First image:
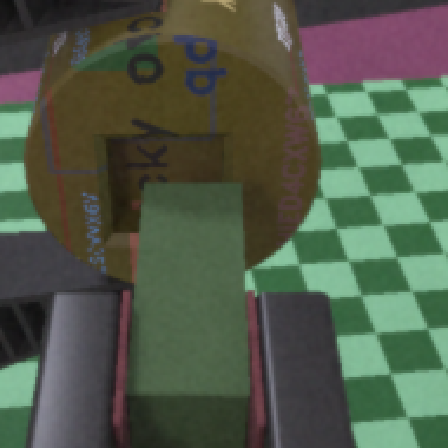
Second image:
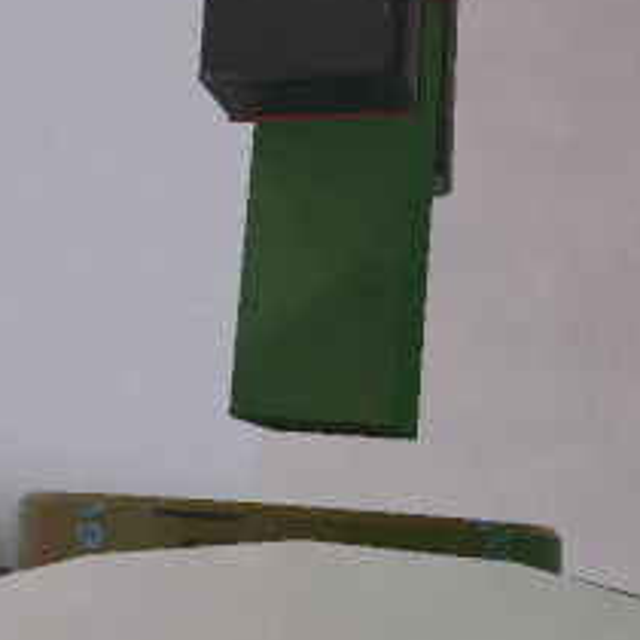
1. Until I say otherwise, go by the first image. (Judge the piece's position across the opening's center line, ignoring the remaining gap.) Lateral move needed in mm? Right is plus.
-6 mm
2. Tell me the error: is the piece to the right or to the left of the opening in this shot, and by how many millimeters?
To the right, 6 millimeters
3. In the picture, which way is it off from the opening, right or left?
right
